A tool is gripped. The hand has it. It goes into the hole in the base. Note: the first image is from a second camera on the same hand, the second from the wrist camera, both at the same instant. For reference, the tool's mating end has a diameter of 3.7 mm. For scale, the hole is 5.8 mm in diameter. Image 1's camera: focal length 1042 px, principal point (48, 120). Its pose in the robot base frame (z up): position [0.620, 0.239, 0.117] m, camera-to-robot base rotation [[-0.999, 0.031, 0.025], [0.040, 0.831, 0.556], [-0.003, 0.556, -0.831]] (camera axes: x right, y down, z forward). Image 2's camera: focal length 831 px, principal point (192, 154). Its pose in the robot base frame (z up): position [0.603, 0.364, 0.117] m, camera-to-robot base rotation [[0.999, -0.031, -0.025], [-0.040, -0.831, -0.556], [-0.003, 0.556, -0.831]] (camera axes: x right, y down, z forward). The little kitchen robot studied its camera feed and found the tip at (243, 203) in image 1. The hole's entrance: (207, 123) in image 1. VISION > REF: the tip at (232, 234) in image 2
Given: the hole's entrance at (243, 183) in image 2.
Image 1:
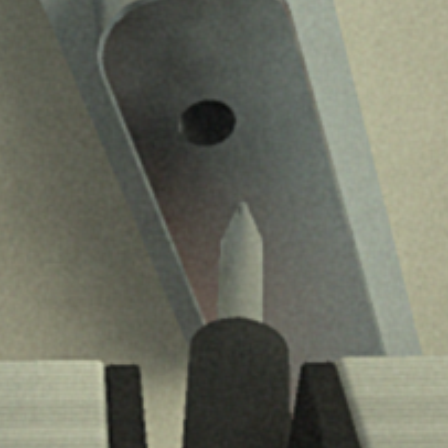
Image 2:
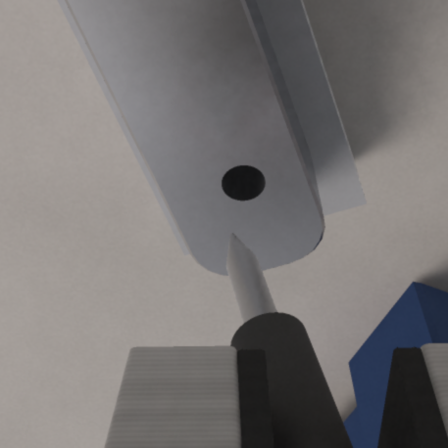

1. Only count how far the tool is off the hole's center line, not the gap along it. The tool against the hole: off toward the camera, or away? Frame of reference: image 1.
away

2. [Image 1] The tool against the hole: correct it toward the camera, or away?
toward the camera

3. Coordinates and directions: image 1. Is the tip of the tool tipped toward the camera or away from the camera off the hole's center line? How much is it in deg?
0°

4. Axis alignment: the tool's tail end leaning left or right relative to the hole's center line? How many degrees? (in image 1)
10° left

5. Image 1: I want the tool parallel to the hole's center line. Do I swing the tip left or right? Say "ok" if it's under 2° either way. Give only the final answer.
Left
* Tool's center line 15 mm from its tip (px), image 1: (239, 321)
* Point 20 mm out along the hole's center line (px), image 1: (235, 251)
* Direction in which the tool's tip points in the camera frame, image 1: [0.17, -0.59, 0.79]
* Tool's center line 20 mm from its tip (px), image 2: (272, 354)
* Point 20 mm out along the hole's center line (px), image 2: (252, 287)
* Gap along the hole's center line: 12 mm
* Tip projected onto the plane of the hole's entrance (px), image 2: (228, 176)
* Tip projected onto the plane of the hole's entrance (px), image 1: (225, 131)

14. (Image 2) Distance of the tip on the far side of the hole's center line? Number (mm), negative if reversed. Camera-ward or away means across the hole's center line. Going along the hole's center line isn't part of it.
-1

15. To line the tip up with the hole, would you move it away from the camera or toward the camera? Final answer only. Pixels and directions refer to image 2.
Away
